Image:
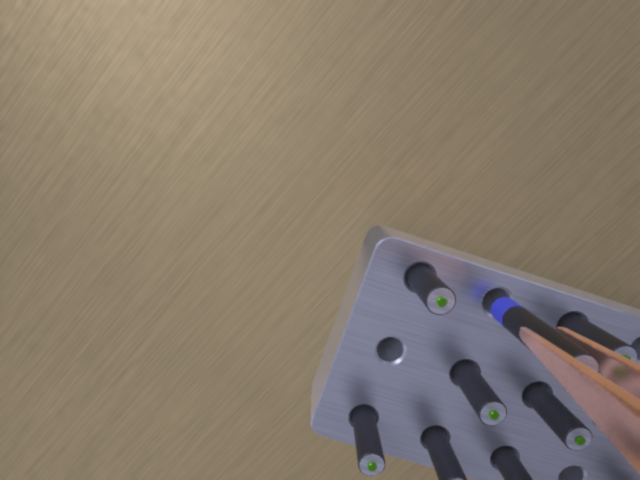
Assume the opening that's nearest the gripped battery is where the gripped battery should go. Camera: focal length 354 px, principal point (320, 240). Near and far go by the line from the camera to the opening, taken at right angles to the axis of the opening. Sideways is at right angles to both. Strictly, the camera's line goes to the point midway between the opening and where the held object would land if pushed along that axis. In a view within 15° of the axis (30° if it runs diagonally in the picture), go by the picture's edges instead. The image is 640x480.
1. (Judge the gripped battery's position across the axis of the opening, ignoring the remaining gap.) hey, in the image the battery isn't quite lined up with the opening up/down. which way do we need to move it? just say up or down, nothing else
up
